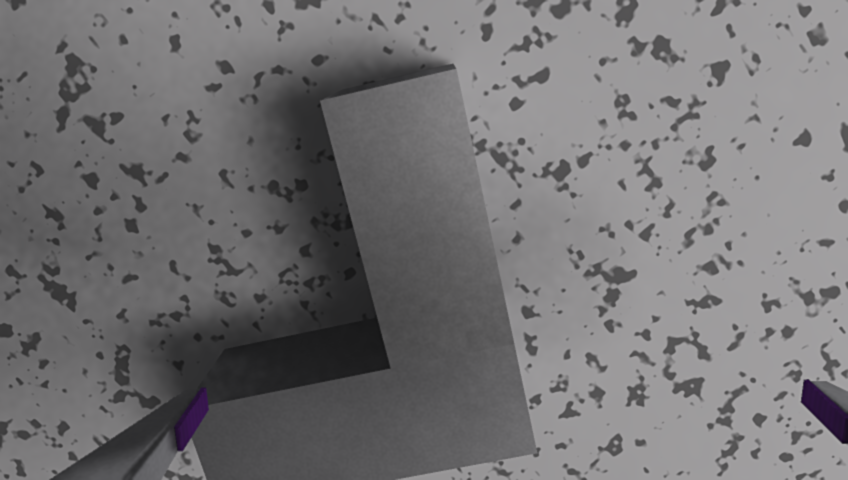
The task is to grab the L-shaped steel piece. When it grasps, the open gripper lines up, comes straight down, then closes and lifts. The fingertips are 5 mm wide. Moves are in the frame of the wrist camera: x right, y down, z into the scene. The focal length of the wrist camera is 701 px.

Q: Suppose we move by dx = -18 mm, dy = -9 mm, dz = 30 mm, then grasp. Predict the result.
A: It's held firmly, and lifts cleanly.

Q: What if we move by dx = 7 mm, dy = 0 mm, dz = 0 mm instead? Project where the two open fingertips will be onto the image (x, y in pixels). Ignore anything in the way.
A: (245, 398) and (840, 390)
